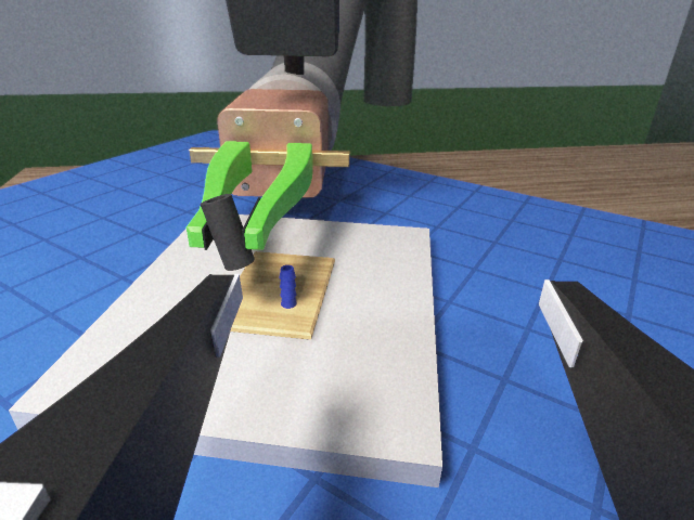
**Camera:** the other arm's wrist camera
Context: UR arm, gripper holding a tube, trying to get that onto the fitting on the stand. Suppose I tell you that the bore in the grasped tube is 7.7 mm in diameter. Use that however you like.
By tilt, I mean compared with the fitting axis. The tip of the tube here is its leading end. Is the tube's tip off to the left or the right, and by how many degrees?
The right, 14.1°

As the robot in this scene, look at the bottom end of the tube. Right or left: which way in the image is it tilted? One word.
right

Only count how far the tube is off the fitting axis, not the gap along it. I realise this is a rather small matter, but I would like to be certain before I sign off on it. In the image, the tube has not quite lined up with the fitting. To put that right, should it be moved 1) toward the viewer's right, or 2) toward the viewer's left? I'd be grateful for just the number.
1

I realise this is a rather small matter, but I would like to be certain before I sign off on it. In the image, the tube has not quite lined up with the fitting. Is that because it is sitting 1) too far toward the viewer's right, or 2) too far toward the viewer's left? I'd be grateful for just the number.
2

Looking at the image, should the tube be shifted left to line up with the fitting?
No

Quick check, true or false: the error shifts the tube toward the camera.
True

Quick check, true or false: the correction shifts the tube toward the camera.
False

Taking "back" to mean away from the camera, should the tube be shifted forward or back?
back

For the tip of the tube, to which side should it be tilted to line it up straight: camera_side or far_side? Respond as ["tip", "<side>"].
["tip", "far_side"]

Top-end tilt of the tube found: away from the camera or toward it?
The top end is tilted 11.5° away from the camera.
